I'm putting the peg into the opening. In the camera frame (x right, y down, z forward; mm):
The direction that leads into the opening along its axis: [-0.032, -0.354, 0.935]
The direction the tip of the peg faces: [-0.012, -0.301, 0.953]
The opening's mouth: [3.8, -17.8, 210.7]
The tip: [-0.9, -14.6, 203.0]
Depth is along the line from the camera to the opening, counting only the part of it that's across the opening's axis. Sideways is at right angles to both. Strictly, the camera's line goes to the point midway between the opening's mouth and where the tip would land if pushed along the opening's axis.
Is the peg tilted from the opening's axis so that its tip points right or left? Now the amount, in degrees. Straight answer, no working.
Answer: right, 1°
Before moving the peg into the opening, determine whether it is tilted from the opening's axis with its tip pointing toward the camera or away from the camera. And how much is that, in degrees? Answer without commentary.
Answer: away, 3°
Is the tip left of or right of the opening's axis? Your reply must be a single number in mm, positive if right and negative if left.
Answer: -4.9
